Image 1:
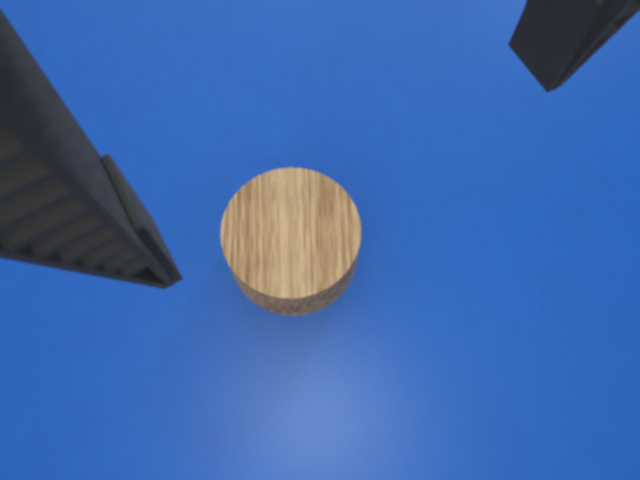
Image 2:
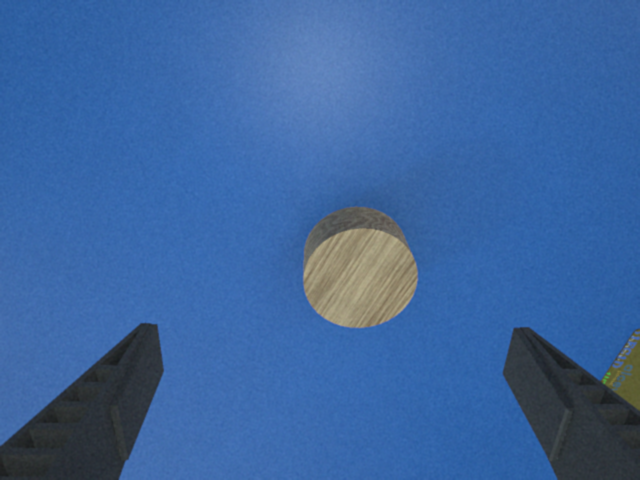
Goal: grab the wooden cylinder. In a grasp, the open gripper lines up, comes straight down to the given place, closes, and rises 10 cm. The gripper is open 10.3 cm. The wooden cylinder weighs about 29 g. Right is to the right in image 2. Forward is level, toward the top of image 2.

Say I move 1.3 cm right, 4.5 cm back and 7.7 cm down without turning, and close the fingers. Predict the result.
A finger catches its edge, and pushes it aside.

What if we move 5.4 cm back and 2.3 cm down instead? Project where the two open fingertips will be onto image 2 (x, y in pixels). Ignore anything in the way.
(197, 422) and (462, 423)
